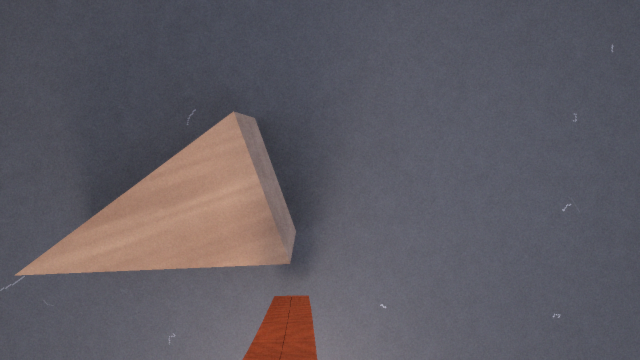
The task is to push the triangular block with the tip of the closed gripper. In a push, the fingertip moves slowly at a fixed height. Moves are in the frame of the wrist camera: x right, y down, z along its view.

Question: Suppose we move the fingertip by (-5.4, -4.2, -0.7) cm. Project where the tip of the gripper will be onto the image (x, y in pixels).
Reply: (163, 207)

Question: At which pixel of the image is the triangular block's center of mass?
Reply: (198, 206)

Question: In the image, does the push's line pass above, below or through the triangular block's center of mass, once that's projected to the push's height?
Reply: Below it

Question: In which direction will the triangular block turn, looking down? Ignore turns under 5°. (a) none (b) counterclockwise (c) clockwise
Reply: c
